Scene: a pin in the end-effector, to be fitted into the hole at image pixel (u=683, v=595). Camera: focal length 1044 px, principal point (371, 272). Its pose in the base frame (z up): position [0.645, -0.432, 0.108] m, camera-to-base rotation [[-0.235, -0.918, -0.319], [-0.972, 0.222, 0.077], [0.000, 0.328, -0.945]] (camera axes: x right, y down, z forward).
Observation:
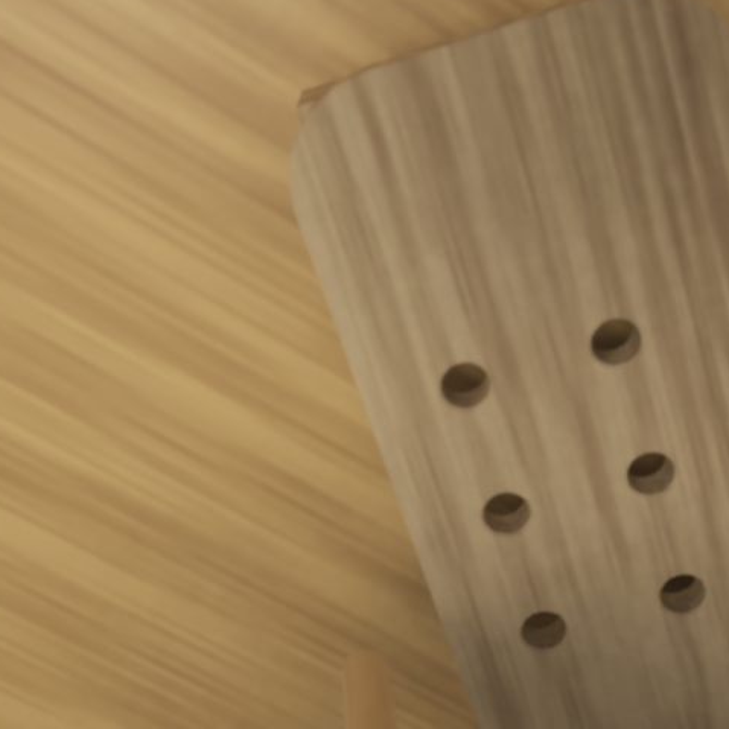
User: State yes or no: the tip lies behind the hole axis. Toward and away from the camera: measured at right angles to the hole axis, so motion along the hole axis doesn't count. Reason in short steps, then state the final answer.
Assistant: Tip at (364, 671), hole at (683, 595)
Gap along the axis ≈ 14.5 mm
Pushed straight in, it lands at (365, 594)
Its miss has a component of 62.7 px toward the viewer
Scale that way ≈ 6.5 px/mm
Offset = 62.7 / 6.5 = 9.6 mm
=> no
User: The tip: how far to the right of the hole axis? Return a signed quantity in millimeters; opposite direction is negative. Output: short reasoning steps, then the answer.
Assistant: Tip at (364, 671), hole at (683, 595)
Gap along the axis ≈ 14.5 mm
Pushed straight in, it lands at (365, 594)
Its miss has a component of 310.2 px to the left
Scale that way ≈ 7.75 px/mm
Offset = 310.2 / 7.75 = 40.0 mm
=> -40.0
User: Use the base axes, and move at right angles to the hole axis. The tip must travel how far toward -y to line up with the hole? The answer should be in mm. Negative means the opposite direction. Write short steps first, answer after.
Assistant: Move to the right ≈ 40.0 mm, along [0.00, -1.00, 0.00]
Move away from the viewer ≈ 9.6 mm, along [-1.00, 0.00, 0.00]
y: 40.0 × -1.0 + 9.6 × 0.0 = -40.0 mm
=> 40.0
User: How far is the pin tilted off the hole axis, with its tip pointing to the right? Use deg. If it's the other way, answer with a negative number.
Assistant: -6
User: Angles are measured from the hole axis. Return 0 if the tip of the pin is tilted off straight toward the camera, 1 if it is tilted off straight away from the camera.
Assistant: 1
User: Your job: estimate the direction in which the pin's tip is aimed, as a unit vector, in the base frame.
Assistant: [-0.20, 0.11, -0.97]
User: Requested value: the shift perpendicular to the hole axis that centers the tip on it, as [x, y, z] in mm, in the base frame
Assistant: [-9.8, -40.0, 0.0]
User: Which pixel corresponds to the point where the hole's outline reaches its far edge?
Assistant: (686, 614)
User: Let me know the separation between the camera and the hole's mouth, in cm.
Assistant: 14.7 cm
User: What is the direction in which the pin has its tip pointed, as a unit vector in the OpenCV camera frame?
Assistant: [-0.06, -0.11, 0.99]
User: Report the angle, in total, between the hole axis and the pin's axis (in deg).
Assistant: 13
